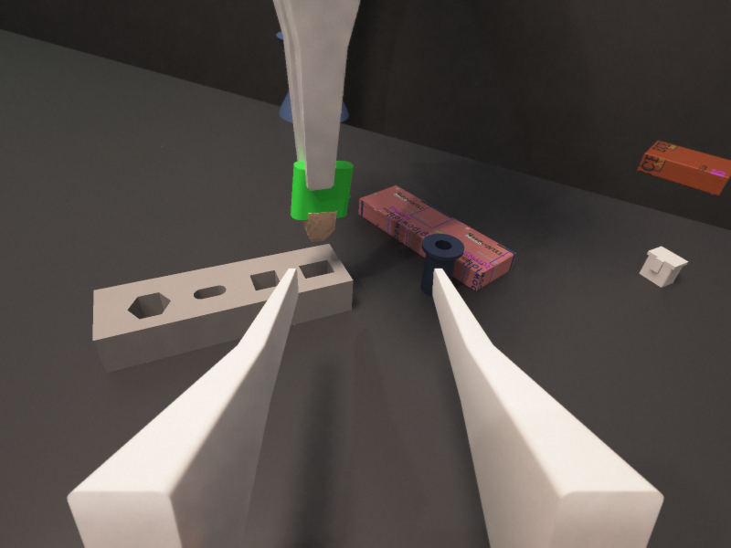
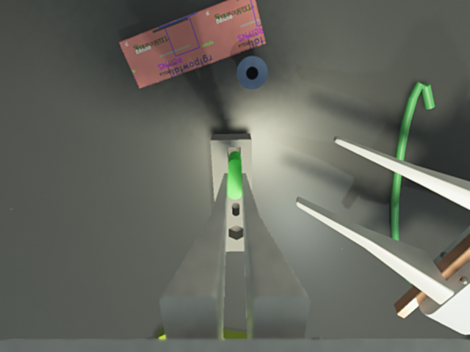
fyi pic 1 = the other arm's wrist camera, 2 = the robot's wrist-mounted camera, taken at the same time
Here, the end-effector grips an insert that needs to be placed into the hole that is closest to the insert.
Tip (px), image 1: [316, 239]
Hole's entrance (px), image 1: [316, 269]
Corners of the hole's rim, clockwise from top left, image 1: [298, 265], [327, 259], [334, 272], [305, 278]
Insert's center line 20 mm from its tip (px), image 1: [320, 198]
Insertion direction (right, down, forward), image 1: [-0.06, 0.79, 0.62]
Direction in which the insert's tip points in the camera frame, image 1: [-0.15, 0.80, 0.58]
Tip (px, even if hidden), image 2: [235, 164]
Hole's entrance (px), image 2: [234, 156]
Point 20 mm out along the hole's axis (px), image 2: [234, 165]
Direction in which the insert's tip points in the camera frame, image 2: [0.00, -0.31, 0.95]
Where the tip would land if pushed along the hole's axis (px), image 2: [235, 156]
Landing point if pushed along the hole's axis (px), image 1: [316, 269]
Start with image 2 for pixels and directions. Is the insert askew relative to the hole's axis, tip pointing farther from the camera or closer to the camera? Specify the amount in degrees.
Farther, 6°
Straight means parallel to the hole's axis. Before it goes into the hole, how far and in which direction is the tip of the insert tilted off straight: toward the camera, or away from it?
6° away from the camera
